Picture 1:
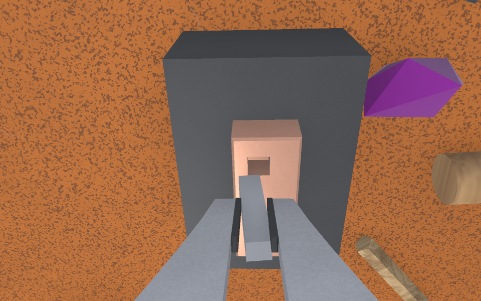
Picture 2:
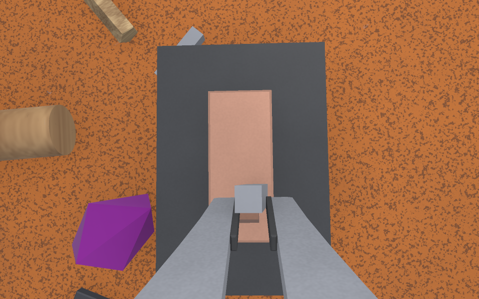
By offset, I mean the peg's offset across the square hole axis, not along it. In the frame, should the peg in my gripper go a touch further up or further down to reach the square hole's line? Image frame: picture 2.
down

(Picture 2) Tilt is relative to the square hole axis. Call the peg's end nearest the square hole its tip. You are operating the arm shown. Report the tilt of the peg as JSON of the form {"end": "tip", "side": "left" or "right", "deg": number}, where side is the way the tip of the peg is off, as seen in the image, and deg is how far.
{"end": "tip", "side": "right", "deg": 5}

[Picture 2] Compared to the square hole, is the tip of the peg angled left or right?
Right.

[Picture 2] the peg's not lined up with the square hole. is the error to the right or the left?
to the right

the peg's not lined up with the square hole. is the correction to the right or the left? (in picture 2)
to the left

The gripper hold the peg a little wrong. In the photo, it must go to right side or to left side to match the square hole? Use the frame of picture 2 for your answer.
Left side
